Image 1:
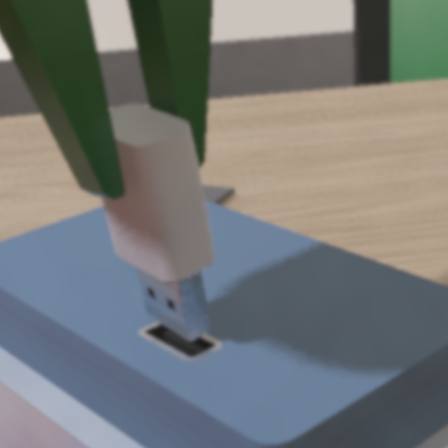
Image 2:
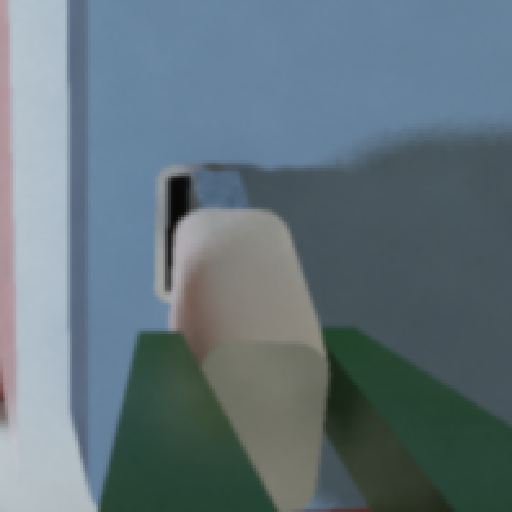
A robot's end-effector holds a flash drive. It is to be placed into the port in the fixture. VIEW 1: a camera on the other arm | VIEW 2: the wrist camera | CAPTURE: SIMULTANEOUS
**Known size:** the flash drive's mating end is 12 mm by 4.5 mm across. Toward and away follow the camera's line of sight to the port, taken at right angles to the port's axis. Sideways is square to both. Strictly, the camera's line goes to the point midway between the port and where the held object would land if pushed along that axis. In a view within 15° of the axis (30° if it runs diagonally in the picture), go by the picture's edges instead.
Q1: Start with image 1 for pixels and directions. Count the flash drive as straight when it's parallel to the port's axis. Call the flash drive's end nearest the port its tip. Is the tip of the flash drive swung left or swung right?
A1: It's swung right.
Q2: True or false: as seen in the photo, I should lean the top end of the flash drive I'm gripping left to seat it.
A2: False
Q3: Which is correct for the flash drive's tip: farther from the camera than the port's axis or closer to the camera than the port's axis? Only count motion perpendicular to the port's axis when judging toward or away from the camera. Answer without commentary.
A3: Farther
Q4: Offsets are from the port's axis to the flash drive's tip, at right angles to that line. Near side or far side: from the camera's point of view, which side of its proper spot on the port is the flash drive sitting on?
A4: Far side
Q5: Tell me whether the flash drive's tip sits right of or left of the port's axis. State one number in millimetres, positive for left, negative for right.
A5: -0.3
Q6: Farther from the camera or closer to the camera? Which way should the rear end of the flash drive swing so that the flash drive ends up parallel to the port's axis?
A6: Farther
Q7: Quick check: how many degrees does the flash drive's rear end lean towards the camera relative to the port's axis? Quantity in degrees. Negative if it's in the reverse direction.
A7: 6
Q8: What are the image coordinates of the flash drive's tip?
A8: (179, 322)
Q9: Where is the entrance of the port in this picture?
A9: (179, 338)
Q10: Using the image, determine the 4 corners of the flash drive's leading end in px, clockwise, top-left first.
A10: (146, 315), (168, 303), (213, 329), (190, 342)
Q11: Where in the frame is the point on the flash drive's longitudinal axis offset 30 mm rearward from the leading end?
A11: (140, 146)
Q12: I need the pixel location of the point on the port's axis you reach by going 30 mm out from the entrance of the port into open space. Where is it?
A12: (153, 154)
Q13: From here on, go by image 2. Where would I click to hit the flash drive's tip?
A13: (211, 225)
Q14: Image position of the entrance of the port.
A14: (192, 233)
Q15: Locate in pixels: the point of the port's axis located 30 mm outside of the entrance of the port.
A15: (270, 397)
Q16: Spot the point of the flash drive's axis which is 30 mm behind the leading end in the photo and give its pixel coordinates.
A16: (253, 405)
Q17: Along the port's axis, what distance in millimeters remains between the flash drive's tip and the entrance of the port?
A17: 1.7 mm
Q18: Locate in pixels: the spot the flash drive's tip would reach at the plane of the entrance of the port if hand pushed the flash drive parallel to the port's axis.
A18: (207, 217)
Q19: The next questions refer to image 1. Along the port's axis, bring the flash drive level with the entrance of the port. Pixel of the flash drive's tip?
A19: (180, 331)
